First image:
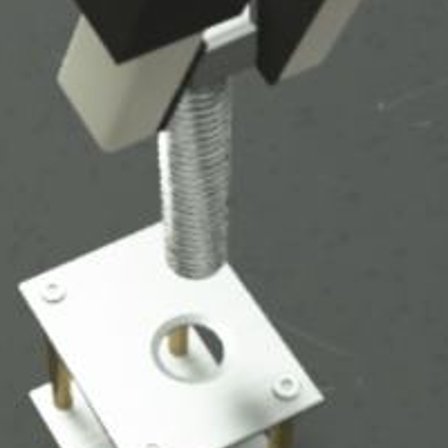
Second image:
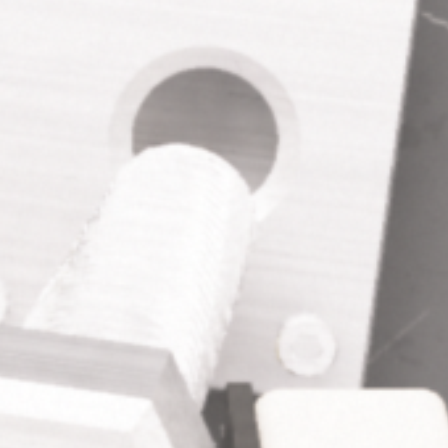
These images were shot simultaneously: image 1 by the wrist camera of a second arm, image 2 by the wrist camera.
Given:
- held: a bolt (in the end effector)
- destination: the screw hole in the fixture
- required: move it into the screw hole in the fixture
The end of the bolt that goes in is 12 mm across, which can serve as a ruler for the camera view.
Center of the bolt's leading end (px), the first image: [195, 255]
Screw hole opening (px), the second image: [204, 141]
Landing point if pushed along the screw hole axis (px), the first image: [193, 347]
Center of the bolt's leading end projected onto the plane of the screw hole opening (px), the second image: [206, 142]
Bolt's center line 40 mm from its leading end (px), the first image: [194, 121]
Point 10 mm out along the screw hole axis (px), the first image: [193, 320]
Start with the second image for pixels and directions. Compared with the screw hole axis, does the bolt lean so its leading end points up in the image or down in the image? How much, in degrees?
Up, 1 deg
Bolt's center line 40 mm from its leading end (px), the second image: [104, 382]
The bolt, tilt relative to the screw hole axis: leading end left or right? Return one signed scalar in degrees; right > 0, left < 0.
2
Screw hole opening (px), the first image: [192, 348]
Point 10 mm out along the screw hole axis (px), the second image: [196, 164]
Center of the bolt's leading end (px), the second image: [180, 219]
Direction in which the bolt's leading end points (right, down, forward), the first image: [0.07, 0.57, 0.82]
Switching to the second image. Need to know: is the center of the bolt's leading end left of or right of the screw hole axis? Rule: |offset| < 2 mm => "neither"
neither
